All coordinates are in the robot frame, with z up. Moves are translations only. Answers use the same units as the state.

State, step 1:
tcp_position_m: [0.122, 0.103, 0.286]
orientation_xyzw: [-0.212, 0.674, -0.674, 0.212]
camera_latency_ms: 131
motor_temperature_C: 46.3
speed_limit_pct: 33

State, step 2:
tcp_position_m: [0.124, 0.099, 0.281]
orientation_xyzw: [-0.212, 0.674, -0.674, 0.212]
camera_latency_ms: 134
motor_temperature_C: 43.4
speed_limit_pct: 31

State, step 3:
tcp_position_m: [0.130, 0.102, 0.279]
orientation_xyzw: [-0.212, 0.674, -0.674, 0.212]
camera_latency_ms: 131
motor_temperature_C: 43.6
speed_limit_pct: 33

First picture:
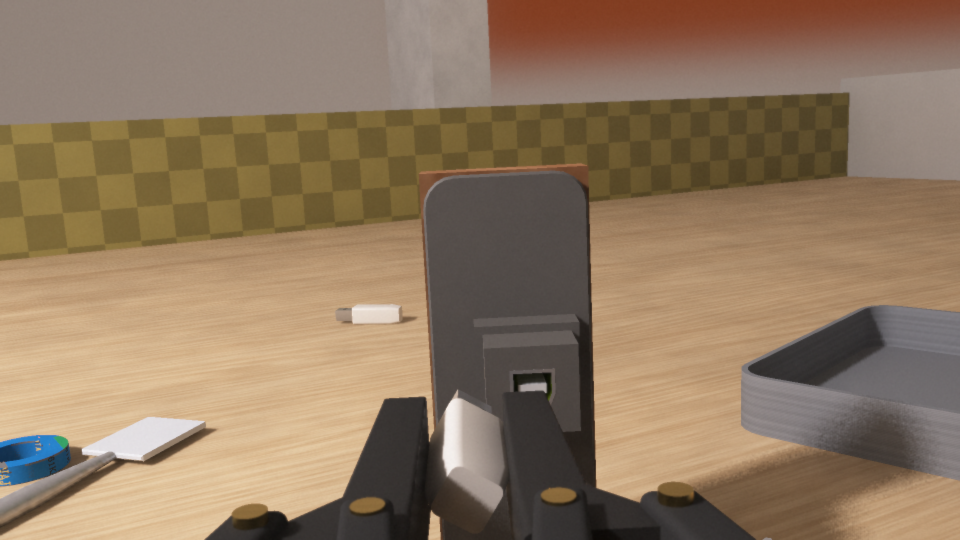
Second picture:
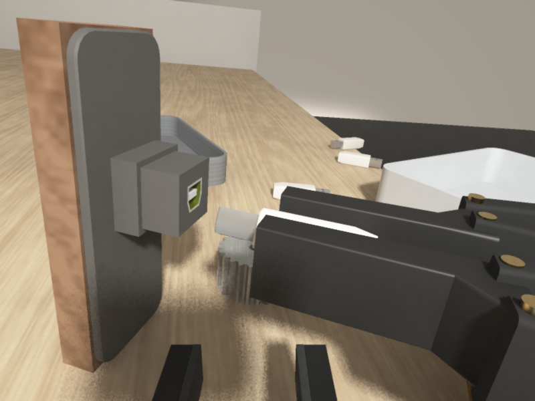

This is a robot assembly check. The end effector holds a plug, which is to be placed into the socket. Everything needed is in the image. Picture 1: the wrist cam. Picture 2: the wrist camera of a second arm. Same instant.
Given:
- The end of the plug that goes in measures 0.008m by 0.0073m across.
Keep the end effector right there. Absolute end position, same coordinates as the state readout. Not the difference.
[0.130, 0.102, 0.279]
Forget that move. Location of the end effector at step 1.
[0.122, 0.103, 0.286]
